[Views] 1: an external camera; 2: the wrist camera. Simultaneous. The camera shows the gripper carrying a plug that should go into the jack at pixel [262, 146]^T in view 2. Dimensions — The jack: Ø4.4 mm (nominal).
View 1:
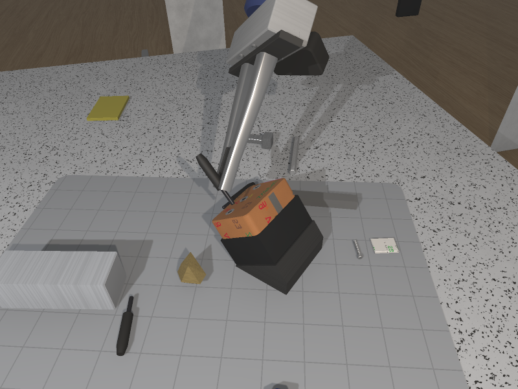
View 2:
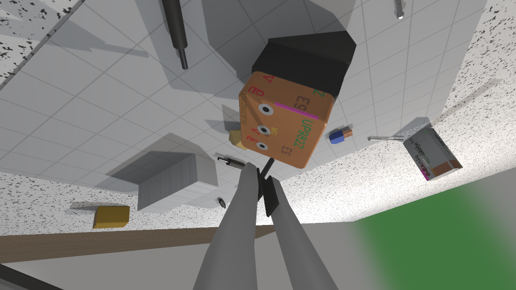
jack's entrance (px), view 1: (229, 211)
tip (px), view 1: (233, 204)
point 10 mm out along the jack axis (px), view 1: (224, 202)
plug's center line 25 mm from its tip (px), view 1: (217, 181)
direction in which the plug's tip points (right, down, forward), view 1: [0.56, 0.81, 0.18]
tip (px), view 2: (272, 158)
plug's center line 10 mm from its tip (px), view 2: (266, 169)
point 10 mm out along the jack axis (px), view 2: (257, 156)
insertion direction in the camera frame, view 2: [0.39, -0.78, 0.49]
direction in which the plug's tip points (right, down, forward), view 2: [0.50, -0.73, 0.47]
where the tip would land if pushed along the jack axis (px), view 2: (275, 151)
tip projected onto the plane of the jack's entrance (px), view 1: (237, 210)
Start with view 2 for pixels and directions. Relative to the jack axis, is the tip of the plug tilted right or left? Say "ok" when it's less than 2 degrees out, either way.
right
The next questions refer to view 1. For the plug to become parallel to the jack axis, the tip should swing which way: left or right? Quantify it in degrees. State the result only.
4 degrees left
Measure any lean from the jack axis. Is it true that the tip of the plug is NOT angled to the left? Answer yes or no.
yes
